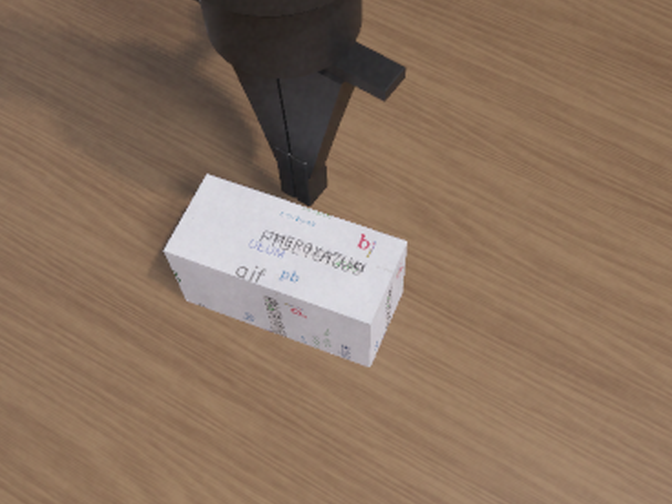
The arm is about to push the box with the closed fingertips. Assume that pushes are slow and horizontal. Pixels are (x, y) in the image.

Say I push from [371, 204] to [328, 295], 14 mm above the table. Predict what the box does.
It slides, and turns clockwise by about 30° (seen from above).
